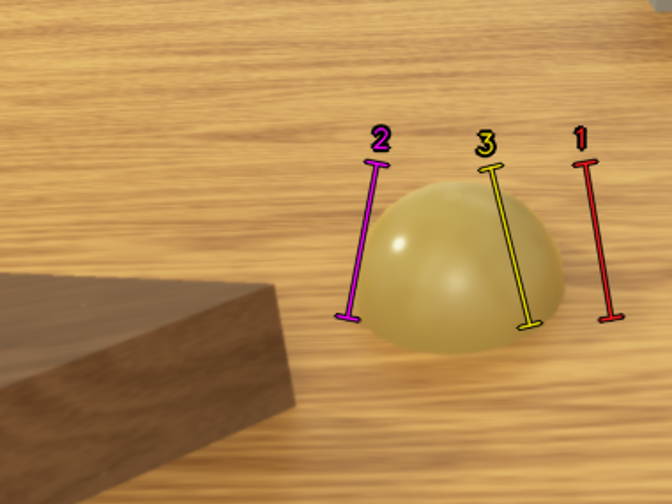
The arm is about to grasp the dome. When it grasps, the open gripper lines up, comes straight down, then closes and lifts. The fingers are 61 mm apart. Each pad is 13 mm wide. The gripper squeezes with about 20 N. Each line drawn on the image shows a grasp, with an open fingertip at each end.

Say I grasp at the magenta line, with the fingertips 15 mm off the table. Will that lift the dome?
No
